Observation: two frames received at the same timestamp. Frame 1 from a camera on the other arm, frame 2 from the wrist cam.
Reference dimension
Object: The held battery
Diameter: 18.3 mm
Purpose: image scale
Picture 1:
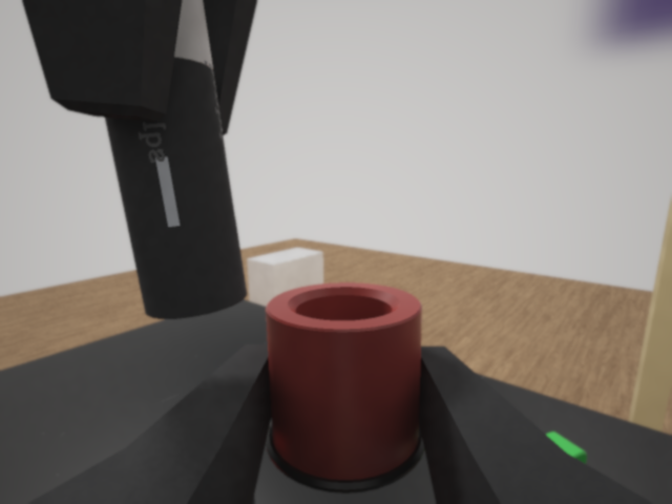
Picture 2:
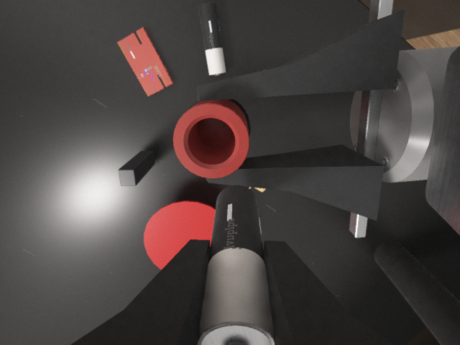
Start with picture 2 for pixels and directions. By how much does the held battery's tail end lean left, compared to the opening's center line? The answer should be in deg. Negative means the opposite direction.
-1.1
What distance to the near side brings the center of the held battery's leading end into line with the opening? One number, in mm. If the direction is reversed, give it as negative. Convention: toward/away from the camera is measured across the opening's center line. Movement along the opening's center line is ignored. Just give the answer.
24.7
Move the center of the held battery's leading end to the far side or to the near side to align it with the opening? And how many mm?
24.7 mm to the near side
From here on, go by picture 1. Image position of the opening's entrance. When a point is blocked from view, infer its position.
(343, 301)
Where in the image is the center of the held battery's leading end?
(198, 303)
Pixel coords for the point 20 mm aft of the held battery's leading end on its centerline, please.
(179, 196)
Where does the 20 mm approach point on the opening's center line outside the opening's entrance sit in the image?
(342, 206)
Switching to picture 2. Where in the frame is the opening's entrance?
(211, 142)
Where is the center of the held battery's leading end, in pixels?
(236, 202)
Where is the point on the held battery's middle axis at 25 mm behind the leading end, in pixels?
(236, 238)
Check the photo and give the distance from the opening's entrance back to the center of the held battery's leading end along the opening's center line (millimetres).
2.7
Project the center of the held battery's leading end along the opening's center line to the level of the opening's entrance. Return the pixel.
(237, 200)
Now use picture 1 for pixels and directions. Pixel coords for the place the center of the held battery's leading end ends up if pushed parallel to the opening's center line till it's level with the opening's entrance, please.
(199, 317)
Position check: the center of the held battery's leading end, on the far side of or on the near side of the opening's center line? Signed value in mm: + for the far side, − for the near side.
-3.9
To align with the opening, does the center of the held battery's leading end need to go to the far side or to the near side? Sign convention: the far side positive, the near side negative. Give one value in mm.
3.9
